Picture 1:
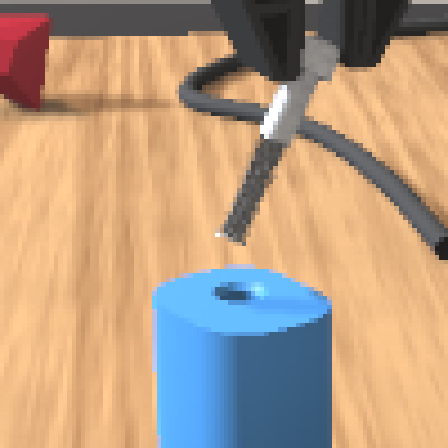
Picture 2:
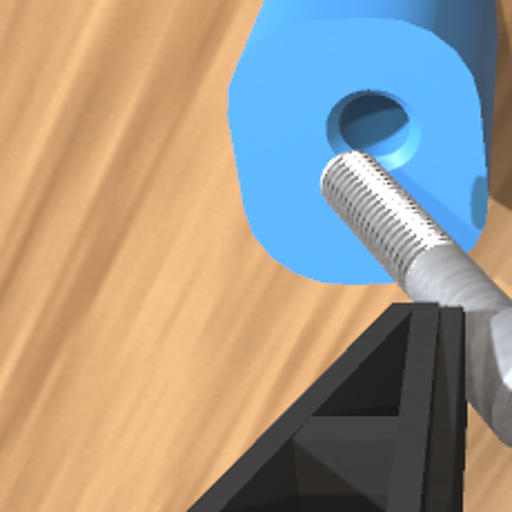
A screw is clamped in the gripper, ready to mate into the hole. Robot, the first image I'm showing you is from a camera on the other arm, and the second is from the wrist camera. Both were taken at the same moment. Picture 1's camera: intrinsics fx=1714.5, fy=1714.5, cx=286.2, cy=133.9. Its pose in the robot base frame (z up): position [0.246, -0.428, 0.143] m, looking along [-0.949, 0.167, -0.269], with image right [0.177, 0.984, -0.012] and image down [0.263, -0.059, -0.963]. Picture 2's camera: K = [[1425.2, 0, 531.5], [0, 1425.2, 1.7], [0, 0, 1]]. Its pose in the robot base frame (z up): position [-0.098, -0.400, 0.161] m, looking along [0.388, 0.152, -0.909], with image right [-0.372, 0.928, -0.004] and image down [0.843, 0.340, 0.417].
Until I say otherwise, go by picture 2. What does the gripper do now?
Tilt the screw's rear end 29 degrees left and 10 degrees to the far side, pivoting on its leading end. Move the screw 1 mm right. Then push it straight in.
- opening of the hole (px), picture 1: (239, 291)
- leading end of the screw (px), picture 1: (230, 240)
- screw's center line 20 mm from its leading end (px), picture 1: (277, 132)
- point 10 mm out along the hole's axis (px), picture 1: (238, 236)
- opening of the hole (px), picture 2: (373, 131)
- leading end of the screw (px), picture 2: (348, 177)
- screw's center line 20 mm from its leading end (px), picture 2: (445, 283)
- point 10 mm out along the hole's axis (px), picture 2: (361, 185)
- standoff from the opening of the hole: 9 mm
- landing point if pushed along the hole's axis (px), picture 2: (359, 126)
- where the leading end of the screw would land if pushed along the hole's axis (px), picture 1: (231, 292)
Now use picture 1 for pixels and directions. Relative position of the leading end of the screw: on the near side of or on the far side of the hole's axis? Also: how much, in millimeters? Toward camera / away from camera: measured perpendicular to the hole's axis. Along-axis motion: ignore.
0 mm
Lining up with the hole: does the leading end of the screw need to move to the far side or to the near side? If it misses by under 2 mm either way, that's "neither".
neither
